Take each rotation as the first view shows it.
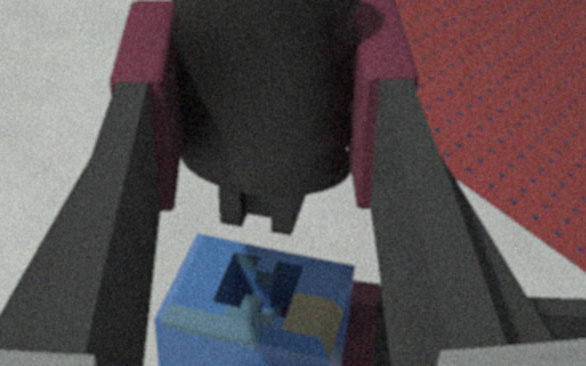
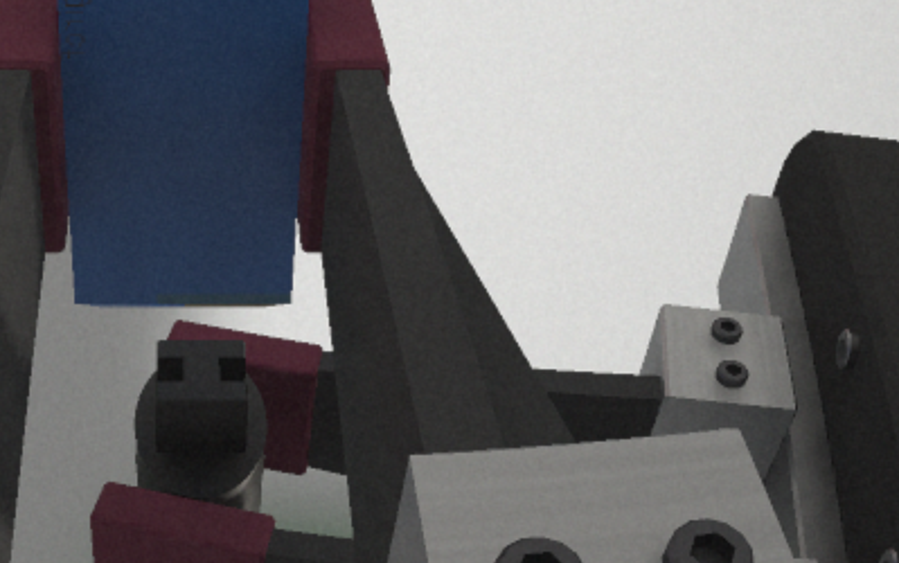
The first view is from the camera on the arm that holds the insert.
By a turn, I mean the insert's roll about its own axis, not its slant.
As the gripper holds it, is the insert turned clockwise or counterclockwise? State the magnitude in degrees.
15° clockwise

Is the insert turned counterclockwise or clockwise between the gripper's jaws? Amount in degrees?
15° clockwise

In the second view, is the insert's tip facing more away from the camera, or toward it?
Toward

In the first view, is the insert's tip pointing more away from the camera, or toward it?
Away
